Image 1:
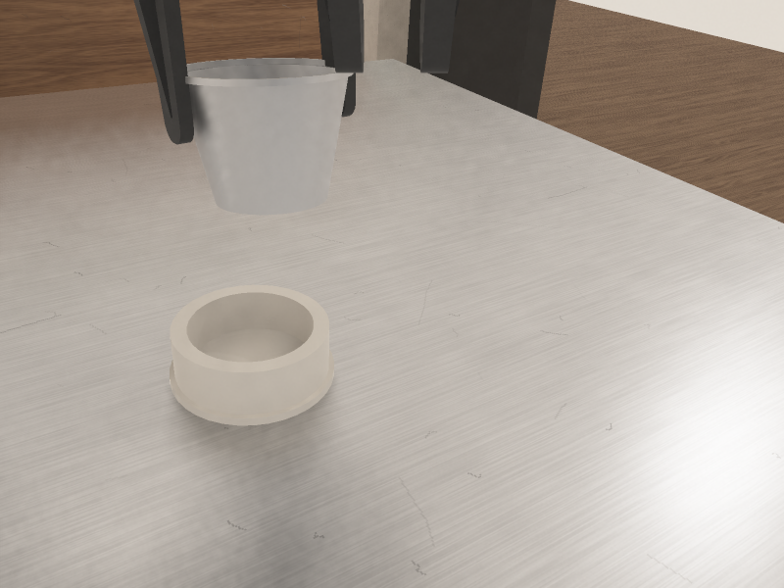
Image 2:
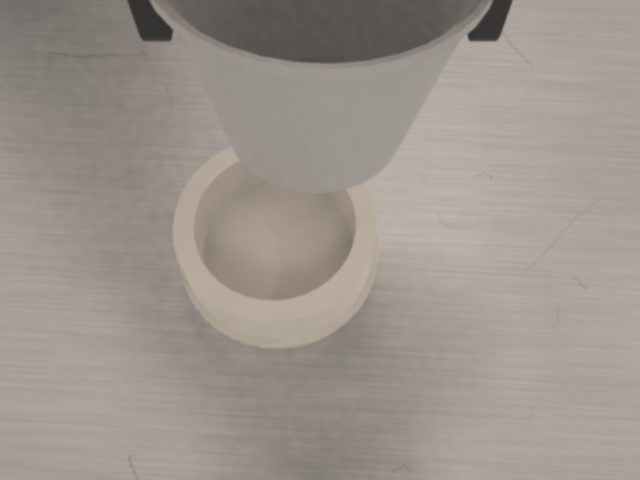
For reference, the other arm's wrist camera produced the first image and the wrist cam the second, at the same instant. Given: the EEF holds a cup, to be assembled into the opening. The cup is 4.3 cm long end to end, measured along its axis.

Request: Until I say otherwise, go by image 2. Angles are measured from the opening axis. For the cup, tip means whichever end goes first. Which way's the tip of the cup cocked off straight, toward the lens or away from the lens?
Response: Toward

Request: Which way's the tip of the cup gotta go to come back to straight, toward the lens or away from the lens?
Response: Away

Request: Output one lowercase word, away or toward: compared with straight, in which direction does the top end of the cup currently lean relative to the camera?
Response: away

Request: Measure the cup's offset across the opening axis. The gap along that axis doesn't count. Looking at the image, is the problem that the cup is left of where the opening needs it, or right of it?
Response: It's right of it.

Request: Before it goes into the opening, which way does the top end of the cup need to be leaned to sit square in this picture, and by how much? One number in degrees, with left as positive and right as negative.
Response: 2°

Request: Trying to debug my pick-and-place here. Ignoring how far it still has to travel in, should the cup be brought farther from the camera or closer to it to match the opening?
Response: Closer
